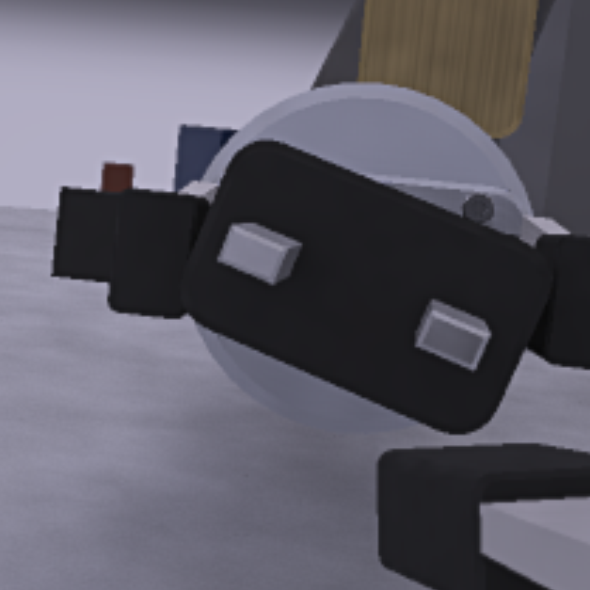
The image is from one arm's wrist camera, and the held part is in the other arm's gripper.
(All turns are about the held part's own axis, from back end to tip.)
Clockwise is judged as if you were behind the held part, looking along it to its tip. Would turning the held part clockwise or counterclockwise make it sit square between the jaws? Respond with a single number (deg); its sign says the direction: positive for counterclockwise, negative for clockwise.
-16
